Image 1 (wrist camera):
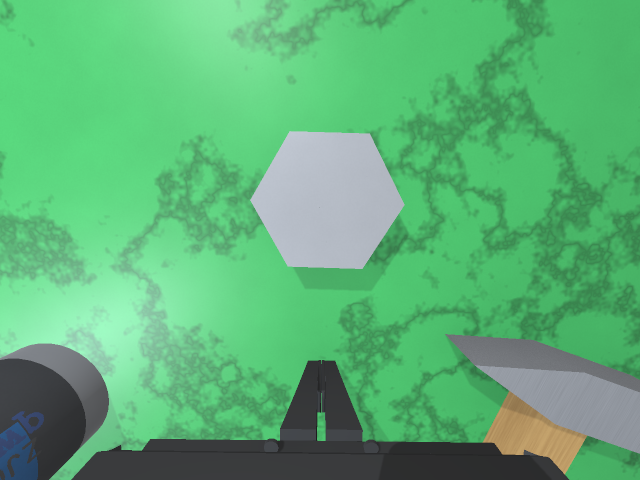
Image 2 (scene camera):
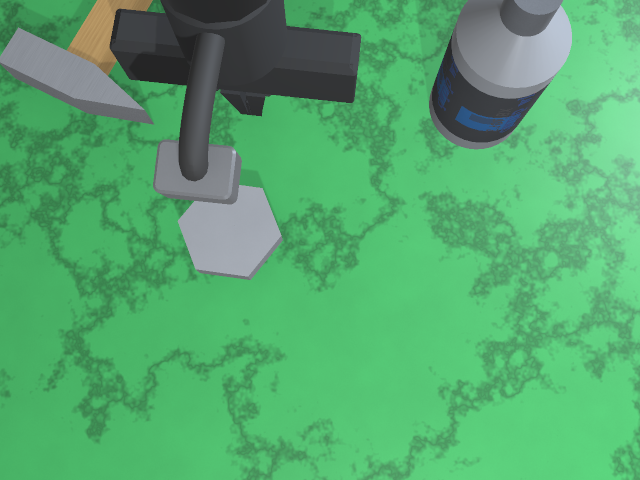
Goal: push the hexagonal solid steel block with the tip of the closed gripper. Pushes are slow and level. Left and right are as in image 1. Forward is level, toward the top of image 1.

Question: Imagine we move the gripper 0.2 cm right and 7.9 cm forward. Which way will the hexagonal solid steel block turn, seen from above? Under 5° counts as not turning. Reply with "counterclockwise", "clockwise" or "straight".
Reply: straight
